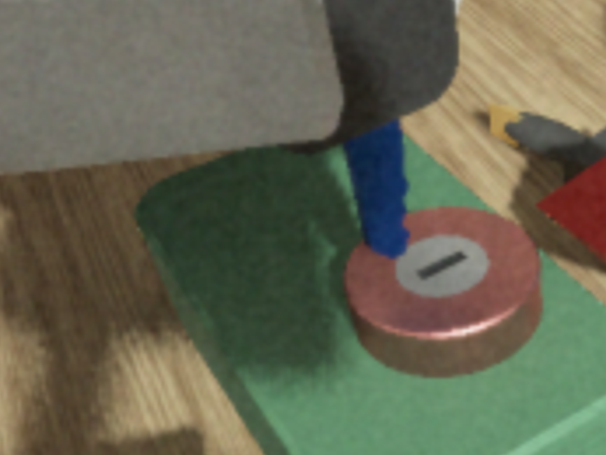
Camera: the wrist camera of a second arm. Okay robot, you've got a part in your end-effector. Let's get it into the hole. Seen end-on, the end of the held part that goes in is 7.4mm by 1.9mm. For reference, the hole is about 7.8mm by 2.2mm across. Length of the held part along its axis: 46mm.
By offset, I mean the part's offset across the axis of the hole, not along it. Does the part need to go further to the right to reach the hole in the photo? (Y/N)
Y
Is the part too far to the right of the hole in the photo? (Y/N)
N
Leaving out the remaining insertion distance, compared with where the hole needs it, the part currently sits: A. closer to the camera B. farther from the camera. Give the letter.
A
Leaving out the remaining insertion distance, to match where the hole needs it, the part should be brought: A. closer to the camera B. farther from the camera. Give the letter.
B
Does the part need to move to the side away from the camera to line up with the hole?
Yes
